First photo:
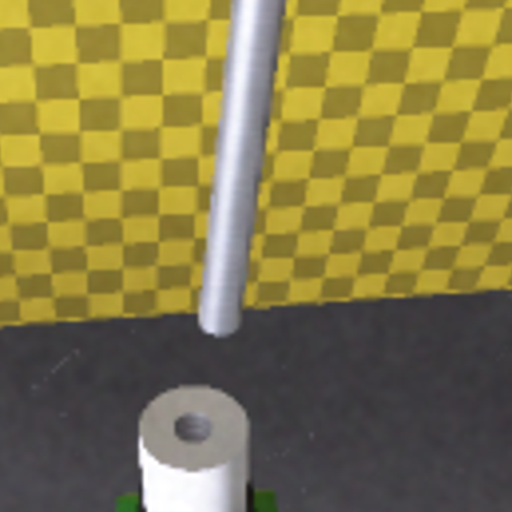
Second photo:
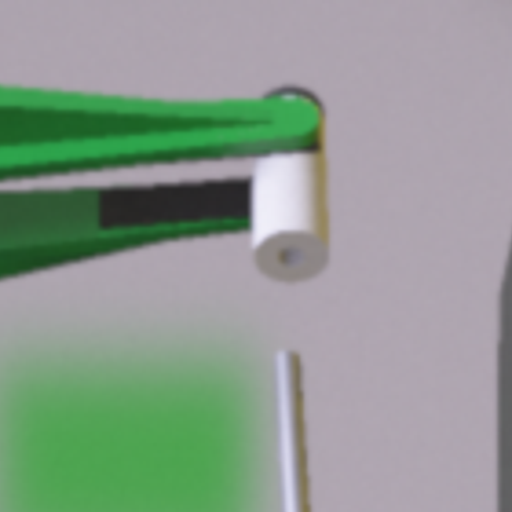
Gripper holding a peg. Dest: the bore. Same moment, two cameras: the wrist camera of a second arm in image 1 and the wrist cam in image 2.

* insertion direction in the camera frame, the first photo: [0.02, 0.65, 0.76]
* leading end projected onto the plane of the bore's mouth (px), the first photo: x=220, y=433
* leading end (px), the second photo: x=286, y=358
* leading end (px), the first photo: x=219, y=320
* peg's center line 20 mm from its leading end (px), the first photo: x=239, y=160
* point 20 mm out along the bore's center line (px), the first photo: x=189, y=308
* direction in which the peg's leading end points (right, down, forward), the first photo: [-0.08, 0.68, 0.73]
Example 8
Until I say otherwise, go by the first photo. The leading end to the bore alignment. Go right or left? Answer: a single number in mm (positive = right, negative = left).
-3.2
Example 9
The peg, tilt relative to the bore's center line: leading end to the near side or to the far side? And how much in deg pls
3° to the near side
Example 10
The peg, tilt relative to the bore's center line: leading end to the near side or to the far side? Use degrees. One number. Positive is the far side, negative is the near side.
-3
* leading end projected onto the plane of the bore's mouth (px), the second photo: x=286, y=269
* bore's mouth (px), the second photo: x=291, y=257
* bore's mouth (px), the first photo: x=193, y=427
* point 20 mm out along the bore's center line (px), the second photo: x=292, y=351
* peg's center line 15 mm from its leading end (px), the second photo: x=291, y=439
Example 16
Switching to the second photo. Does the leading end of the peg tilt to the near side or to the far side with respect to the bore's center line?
near side
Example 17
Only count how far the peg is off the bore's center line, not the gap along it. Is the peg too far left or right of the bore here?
left
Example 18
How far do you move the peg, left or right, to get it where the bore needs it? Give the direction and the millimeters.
1.0 mm right
